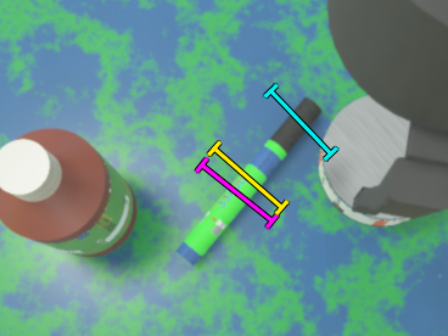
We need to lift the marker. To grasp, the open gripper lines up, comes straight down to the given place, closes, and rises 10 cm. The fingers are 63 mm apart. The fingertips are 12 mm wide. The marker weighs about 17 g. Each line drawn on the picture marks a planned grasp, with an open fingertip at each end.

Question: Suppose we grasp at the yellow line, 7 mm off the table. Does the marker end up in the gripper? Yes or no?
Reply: Yes
